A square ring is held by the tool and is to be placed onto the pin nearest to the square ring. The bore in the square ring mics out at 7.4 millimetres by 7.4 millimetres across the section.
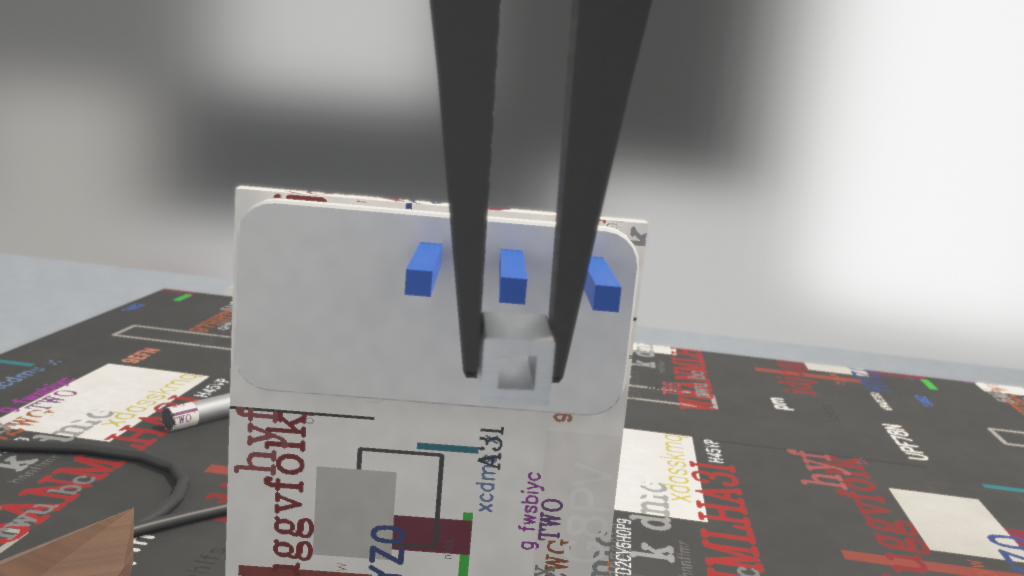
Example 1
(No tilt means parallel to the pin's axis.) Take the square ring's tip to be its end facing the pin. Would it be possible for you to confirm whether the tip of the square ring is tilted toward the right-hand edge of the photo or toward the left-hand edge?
It is tilted toward the left-hand edge.
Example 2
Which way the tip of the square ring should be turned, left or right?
It should be turned to the right.
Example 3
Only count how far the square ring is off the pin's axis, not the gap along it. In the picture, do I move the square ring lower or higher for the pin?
Move it higher in the picture.
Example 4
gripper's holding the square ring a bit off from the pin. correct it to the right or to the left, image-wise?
to the right
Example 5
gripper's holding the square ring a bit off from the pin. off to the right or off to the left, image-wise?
to the left
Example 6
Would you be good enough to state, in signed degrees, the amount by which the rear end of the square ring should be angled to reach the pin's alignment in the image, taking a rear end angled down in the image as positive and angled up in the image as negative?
-6°
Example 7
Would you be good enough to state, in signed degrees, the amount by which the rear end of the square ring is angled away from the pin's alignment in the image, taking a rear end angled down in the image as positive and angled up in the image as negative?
+6°
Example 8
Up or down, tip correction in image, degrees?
Down 6°
